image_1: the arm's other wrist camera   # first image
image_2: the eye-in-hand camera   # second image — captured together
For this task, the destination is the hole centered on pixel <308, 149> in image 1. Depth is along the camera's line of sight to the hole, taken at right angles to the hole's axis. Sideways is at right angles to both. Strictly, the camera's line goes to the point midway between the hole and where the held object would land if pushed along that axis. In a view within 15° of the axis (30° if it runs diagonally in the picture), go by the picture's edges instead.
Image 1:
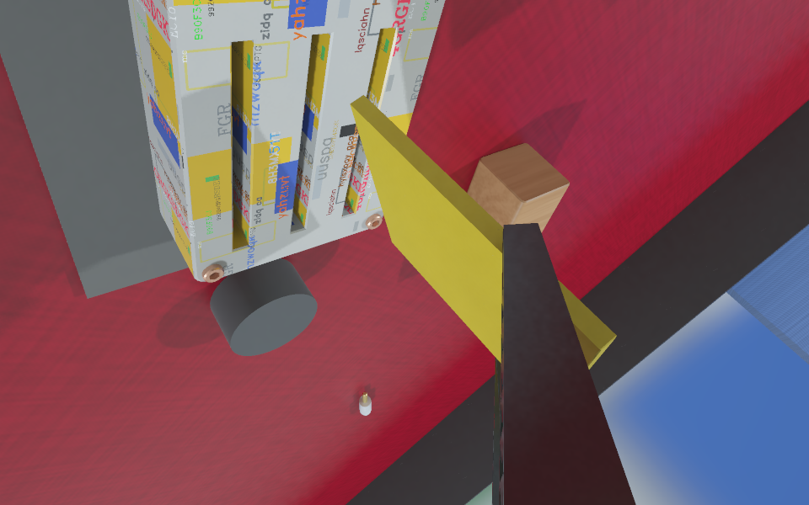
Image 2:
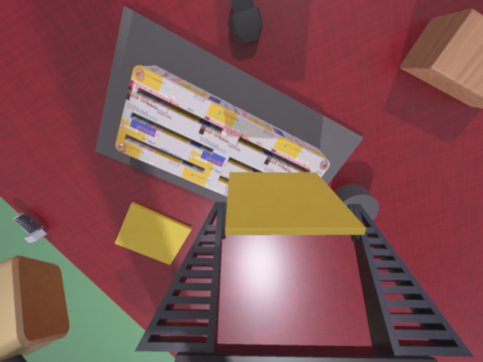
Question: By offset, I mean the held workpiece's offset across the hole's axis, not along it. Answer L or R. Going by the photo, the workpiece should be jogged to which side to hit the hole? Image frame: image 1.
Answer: L
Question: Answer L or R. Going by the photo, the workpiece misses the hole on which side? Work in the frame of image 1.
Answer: R
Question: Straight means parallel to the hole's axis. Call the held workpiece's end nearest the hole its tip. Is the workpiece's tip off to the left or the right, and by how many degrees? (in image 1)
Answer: The left, 3°
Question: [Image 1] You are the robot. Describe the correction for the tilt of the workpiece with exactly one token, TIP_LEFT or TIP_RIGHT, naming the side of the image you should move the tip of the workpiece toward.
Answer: TIP_RIGHT
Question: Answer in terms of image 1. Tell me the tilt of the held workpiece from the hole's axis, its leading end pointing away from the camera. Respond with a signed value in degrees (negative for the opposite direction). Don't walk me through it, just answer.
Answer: -2
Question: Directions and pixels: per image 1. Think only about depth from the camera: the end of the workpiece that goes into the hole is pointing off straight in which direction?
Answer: Toward the camera
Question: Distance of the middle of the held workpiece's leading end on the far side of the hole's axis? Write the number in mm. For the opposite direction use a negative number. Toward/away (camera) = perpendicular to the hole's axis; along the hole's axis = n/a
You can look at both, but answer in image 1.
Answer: 6.8
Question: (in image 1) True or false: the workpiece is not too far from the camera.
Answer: False
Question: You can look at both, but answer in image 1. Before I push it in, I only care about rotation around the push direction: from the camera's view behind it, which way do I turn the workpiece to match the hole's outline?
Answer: Clockwise
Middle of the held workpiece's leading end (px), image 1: (380, 183)
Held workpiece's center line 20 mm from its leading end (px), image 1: (424, 229)
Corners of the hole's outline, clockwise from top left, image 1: (313, 35), (331, 34), (305, 228), (291, 233)
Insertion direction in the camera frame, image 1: [-0.56, -0.70, 0.45]
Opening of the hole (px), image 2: (263, 175)
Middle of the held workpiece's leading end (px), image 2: (272, 174)
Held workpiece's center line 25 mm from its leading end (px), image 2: (278, 188)
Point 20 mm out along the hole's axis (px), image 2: (265, 186)
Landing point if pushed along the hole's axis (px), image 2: (270, 164)
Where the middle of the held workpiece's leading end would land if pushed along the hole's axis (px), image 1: (344, 140)
